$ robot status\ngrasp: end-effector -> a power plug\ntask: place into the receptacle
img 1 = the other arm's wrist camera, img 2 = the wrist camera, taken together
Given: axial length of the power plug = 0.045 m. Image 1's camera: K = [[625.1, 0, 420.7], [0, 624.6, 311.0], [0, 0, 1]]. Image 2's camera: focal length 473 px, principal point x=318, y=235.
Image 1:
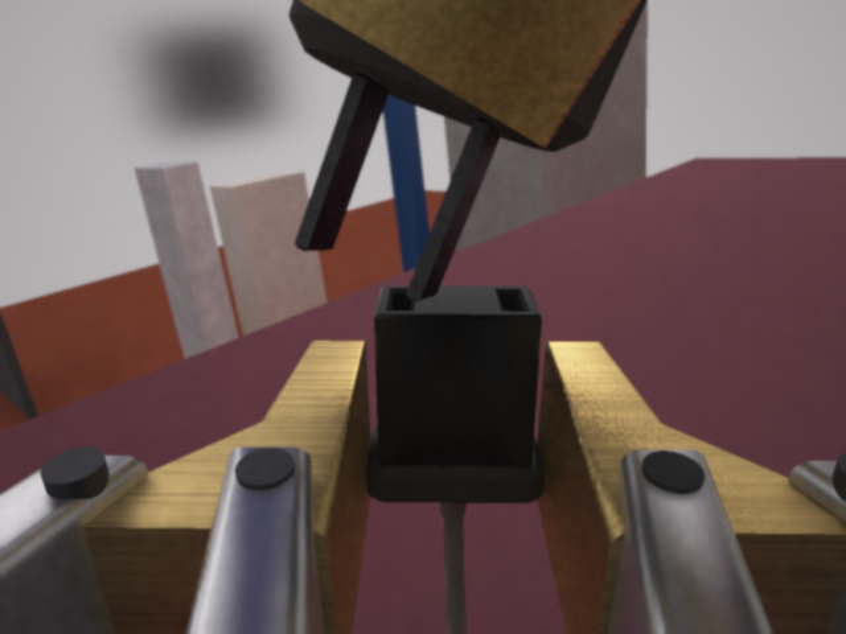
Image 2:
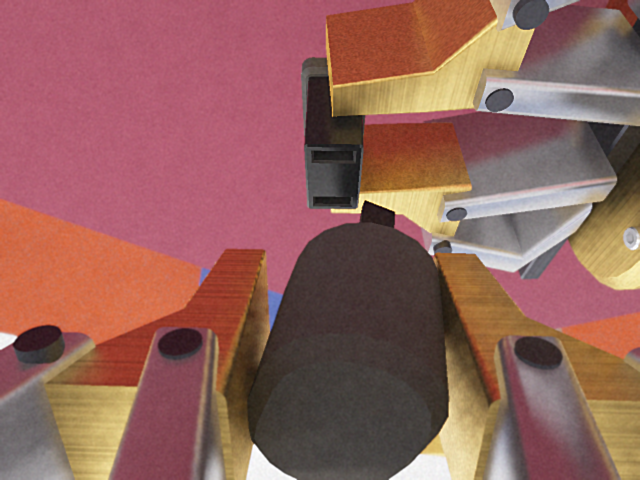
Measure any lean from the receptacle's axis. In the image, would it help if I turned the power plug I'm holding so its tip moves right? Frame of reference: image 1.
Yes
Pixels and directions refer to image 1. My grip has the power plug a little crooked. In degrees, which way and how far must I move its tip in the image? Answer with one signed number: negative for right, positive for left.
-22°
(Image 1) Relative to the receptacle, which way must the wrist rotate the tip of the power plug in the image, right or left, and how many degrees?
Right, 22 degrees
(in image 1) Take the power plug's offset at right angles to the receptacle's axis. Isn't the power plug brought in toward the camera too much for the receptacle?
Yes
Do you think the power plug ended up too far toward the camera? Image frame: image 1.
Yes
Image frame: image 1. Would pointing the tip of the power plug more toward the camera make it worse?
Yes
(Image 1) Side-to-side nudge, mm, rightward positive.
9.9 mm
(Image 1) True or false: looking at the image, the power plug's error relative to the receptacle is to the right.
False
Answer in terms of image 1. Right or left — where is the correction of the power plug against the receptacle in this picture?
Right
